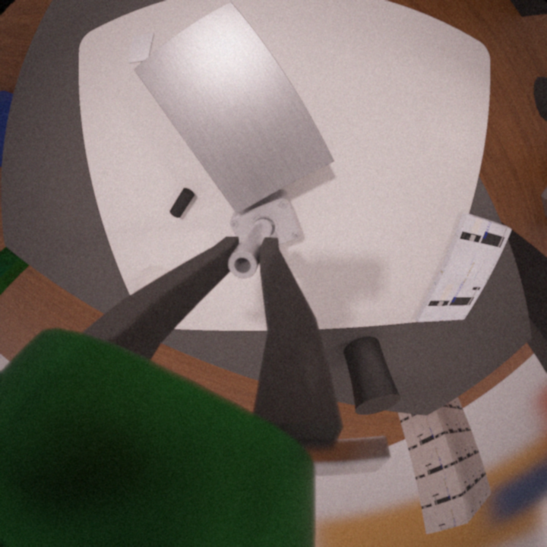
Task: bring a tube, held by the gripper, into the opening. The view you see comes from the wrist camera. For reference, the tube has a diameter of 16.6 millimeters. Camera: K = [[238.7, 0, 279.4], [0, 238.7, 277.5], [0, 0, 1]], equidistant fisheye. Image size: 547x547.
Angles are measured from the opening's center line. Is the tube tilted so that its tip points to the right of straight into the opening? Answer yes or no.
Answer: yes
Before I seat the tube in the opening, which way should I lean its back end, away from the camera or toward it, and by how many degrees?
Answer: Away from the camera, by 10 degrees.
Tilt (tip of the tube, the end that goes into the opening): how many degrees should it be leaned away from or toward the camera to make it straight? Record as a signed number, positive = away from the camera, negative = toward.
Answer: -10°
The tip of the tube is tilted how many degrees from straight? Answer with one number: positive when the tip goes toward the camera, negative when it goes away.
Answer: -10°
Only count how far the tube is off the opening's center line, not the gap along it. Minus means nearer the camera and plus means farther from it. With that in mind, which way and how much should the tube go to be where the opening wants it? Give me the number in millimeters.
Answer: +3 mm
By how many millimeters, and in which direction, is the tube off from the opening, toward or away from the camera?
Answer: 3 mm toward the camera
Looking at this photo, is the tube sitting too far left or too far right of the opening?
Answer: It's sitting too far left.
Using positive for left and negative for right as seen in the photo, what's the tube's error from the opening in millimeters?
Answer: +2 mm
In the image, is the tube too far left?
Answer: Yes
